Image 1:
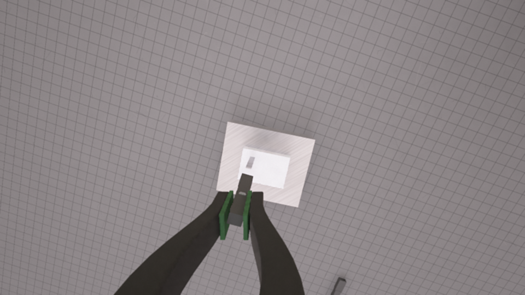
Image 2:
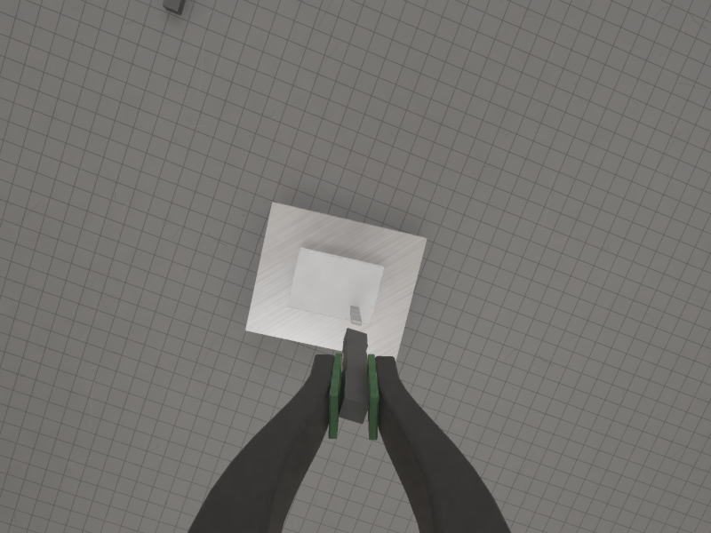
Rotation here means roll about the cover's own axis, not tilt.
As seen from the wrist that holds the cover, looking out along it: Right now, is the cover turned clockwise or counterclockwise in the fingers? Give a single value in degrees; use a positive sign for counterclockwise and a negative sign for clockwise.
-16

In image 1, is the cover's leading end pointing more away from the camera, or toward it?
away

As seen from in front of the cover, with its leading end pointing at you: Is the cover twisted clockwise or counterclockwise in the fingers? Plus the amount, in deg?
16° counterclockwise

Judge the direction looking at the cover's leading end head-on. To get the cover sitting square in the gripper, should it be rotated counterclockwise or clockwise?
clockwise

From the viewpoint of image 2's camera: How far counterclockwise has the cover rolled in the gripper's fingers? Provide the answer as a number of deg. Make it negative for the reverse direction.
-16
